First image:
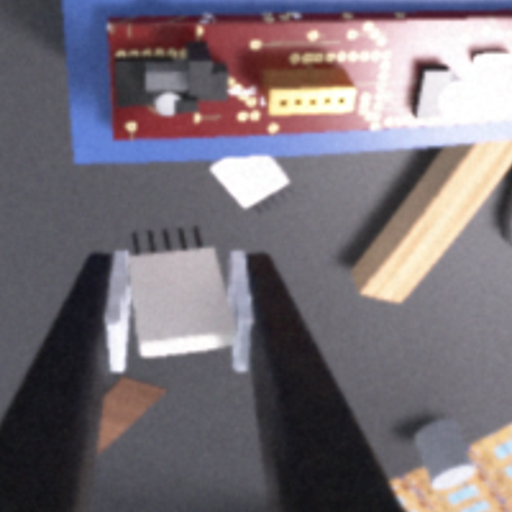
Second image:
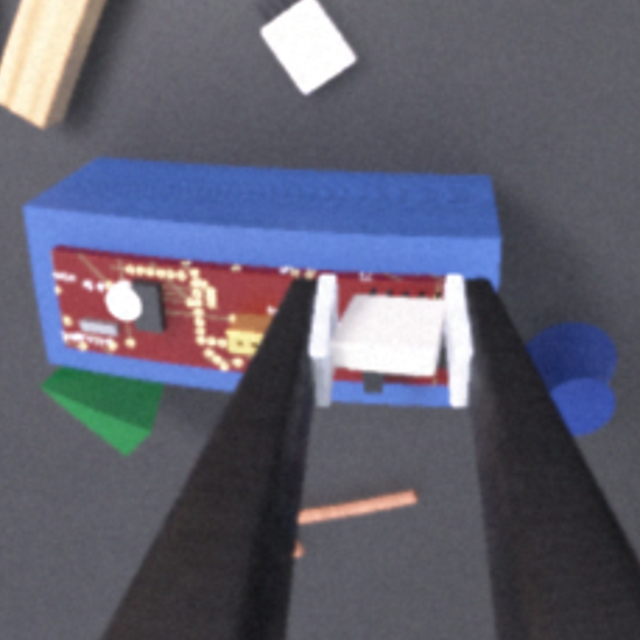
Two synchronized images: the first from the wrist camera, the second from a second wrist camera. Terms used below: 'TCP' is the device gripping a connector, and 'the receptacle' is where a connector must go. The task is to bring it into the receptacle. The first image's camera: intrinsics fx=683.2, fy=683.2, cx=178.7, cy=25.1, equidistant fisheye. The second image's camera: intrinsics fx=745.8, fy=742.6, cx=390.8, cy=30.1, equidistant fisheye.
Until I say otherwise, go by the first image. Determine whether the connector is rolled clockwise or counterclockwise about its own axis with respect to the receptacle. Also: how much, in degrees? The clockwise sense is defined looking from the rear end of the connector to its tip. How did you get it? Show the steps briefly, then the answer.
Across its tip, its midline runs from (132, 233) to (197, 227)
Matched to the receptacle, that would run from (132, 233) to (197, 227)
So it's rolled about 0°
Answer: 0°
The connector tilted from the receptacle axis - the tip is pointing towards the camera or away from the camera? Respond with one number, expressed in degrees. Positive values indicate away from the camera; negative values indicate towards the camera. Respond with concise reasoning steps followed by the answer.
Tip at (164, 230)
20 mm back along its center line: (184, 326)
If it were straight, that would be at (172, 320)
The difference has a component of 8.6 px away from the camera
At about 4.47 px/mm, that's 8.6 / 4.47 = 1.9 mm
Its rear end leans asin(1.9 / 20) = 5° that way, so its tip points towards the camera
Answer: -5
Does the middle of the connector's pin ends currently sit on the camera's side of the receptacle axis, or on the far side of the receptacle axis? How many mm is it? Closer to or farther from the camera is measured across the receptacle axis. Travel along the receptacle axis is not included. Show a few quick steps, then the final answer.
The first image: tip at (164, 230), receptacle at (313, 102)
The second image: tip at (406, 292), receptacle at (266, 346)
Let g be the gap along the axis, d the offset away from the first image's camera, and s the offset to the right in the first image
s ≈ -29.2 mm
In the first image it looks 9.3 mm out along the axis: 0.57 g + 0.8 d + 0.18 s = 9.3
In the second image it looks -16.4 mm out along the axis: 0.56 g - 0.66 d + 0.5 s = -16.4
Solving: g = 9.9 mm, d = 11.1 mm
Answer: Far side, 11.1 mm
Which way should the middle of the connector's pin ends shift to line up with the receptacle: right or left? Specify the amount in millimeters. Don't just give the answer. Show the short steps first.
Tip at (164, 230), receptacle at (313, 102)
Gap along the axis ≈ 9.9 mm
Pushed straight in, it lands at (161, 194)
Its miss has a component of 169.9 px left
Scale that way ≈ 5.81 px/mm
Offset = 169.9 / 5.81 = 29.2 mm
Answer: Right, 29.2 mm
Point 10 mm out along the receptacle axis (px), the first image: (328, 134)
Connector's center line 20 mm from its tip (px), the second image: (385, 348)
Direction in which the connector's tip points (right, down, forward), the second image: [0.16, -0.04, 0.99]
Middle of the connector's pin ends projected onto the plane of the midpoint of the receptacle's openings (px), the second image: (409, 266)
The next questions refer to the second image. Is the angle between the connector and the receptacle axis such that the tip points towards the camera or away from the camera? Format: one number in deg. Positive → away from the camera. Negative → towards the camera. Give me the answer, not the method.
3
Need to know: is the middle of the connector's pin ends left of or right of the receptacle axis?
Right
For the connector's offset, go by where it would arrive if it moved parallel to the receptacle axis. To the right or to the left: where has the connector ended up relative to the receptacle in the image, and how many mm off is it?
To the right, 19.8 mm
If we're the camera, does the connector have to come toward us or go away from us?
away from us
